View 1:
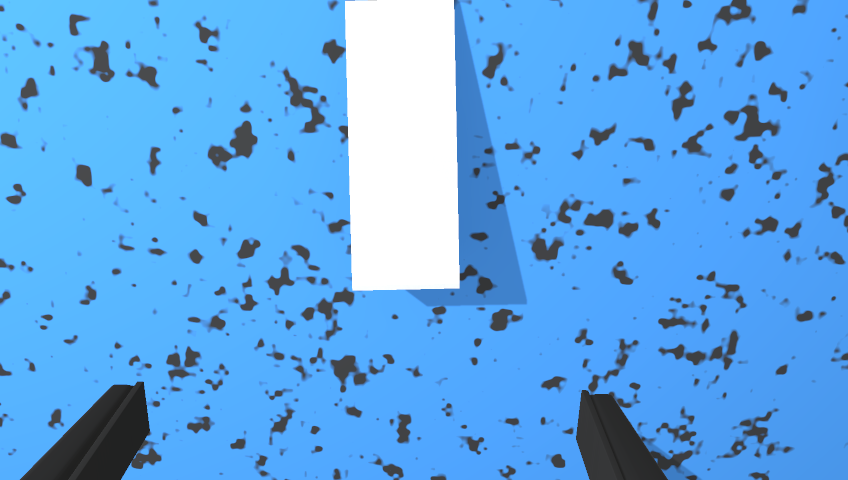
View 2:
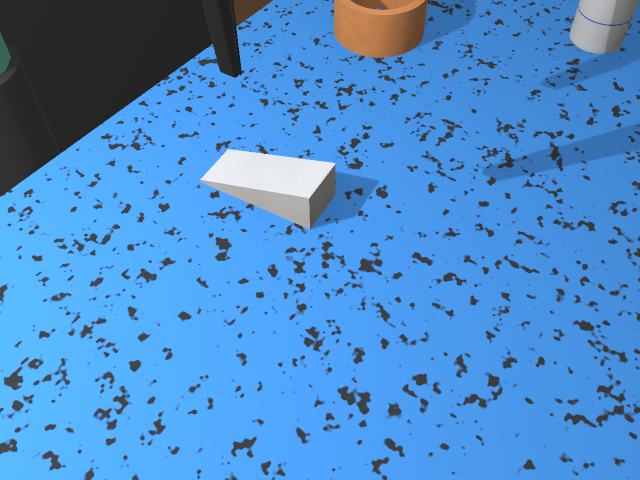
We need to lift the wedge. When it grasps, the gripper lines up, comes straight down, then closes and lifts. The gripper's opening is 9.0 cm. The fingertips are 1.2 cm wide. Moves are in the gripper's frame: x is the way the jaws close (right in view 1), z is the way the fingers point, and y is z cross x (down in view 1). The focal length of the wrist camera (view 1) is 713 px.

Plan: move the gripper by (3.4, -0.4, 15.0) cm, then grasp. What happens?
A finger hits the wedge on the way in.
